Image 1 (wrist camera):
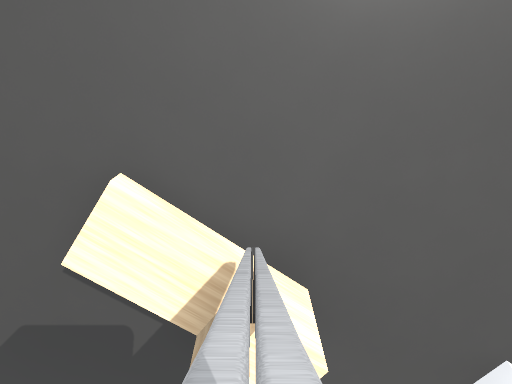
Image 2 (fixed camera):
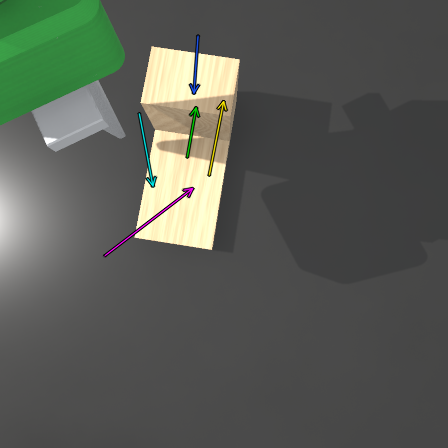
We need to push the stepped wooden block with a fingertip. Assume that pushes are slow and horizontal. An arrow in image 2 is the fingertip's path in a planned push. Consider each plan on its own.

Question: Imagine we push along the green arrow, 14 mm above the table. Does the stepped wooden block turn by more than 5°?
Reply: No

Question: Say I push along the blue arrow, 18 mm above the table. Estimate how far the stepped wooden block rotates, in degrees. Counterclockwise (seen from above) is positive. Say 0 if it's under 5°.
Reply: 0

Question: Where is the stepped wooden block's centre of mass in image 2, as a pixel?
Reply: [190, 131]
